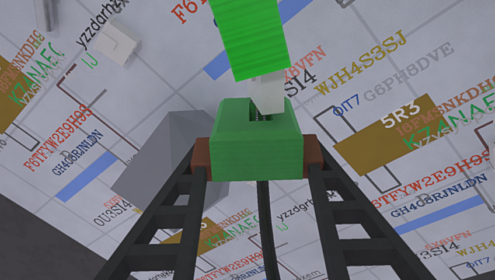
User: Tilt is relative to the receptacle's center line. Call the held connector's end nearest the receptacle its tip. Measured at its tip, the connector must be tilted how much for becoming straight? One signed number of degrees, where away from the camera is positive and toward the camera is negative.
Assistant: -5°
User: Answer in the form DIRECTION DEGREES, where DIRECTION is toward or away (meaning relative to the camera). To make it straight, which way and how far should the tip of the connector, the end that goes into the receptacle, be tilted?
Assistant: toward 5
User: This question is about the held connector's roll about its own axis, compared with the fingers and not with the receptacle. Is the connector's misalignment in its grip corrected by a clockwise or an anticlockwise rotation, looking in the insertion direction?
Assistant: Clockwise
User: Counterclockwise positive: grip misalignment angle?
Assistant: +13°
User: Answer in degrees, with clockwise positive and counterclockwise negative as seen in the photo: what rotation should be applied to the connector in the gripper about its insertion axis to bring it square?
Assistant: +13°
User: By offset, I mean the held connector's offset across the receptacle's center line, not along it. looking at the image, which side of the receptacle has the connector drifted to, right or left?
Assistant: right
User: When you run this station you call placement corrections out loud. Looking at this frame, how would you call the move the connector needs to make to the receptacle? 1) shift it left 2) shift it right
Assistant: 1
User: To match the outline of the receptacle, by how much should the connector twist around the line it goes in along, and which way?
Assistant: Clockwise, 13°.
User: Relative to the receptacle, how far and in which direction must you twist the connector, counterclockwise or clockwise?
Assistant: Twist it 13° clockwise.
